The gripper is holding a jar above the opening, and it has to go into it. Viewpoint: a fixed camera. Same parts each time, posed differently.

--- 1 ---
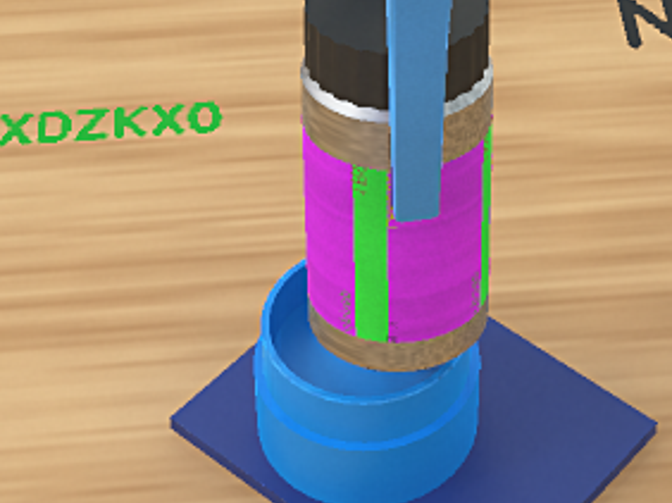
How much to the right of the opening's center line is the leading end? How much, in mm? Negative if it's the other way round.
6.5
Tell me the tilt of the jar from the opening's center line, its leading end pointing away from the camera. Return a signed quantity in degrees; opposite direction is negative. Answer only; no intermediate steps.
-9
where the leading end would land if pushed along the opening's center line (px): (398, 346)
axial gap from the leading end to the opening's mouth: 8.4 mm

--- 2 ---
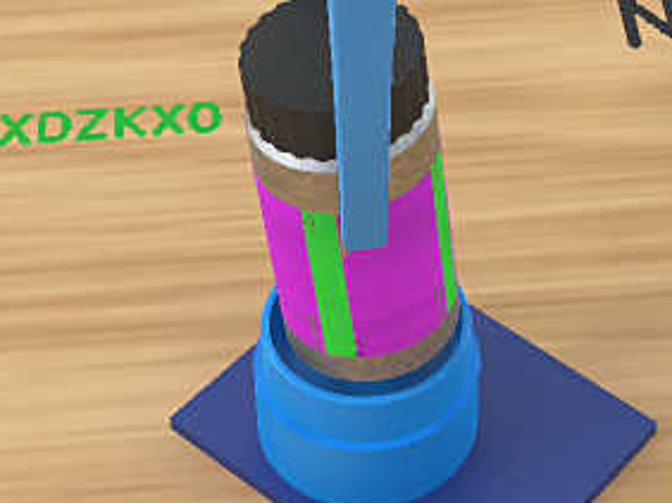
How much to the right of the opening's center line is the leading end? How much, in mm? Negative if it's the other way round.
1.4
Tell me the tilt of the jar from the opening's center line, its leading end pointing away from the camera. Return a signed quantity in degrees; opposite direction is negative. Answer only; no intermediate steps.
-1
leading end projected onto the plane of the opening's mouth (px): (373, 324)
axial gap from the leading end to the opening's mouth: 1.6 mm

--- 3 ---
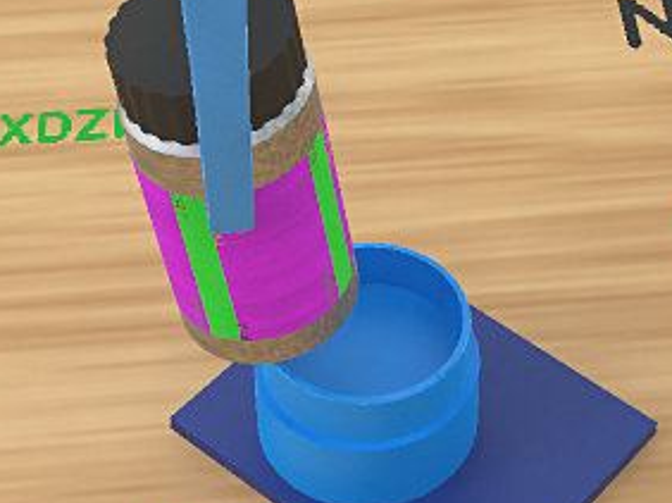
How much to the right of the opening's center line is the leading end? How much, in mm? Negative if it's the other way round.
-18.7
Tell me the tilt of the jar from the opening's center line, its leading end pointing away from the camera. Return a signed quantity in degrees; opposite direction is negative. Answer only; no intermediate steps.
1
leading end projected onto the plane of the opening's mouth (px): (274, 341)
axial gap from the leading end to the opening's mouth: 13.2 mm

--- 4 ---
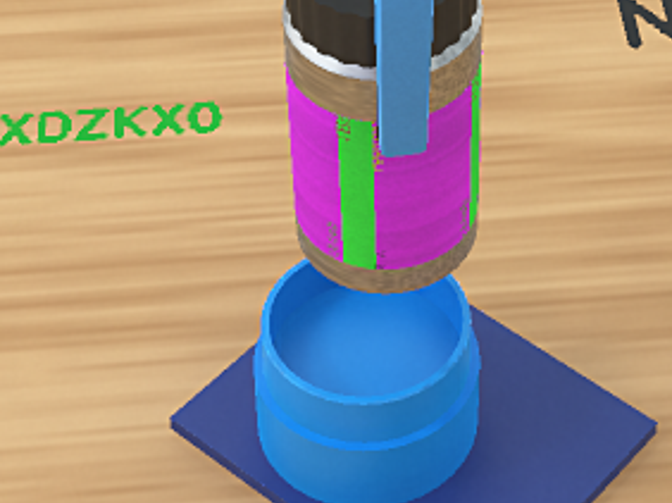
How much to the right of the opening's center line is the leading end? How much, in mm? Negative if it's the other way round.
4.5
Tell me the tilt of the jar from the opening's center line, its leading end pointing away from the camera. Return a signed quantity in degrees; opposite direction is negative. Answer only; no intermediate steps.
2
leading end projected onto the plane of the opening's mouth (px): (388, 315)
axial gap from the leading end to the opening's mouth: 25.6 mm

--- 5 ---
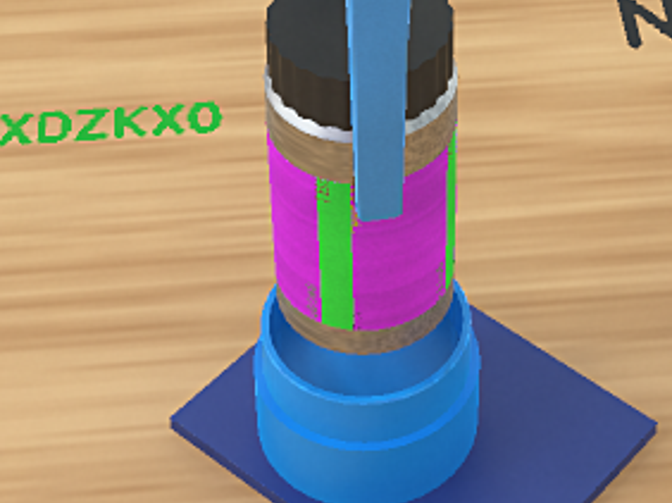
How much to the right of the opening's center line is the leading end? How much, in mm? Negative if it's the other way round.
0.0
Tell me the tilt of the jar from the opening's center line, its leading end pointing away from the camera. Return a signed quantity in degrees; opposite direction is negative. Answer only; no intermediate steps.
0
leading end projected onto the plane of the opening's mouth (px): (366, 319)
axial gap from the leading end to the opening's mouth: 8.2 mm
